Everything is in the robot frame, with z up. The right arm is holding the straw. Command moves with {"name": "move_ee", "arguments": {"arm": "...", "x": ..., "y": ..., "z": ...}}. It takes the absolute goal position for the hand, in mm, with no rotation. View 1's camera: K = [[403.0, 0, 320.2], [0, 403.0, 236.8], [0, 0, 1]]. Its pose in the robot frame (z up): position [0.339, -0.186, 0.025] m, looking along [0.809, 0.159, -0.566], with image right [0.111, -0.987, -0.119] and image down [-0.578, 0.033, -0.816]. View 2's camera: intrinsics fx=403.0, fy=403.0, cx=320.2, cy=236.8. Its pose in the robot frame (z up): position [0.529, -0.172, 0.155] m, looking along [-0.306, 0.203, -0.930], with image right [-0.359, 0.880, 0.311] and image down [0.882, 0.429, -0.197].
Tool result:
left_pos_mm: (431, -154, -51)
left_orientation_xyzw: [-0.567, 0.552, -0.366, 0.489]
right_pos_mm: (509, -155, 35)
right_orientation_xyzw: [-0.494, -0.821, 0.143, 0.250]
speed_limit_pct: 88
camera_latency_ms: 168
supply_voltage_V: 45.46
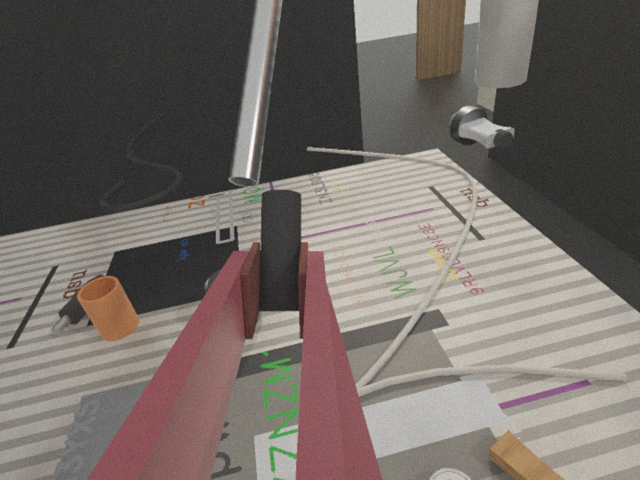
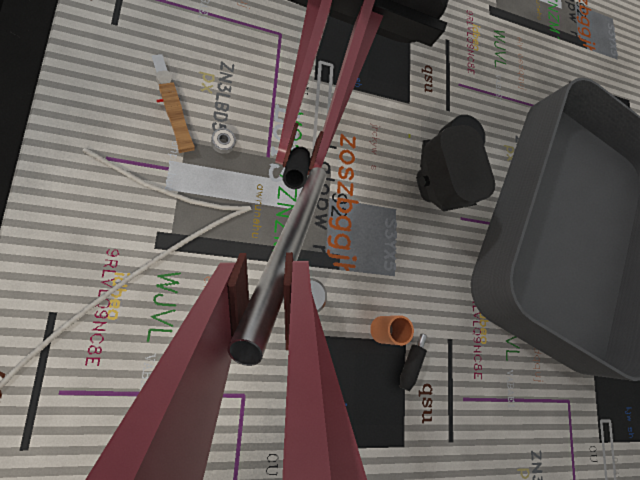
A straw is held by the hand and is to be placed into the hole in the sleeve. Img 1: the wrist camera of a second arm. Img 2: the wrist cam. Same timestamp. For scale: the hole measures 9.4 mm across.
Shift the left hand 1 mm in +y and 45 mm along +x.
{"name": "move_ee", "arguments": {"arm": "left", "x": 476, "y": -153, "z": -51}}
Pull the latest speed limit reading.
88%
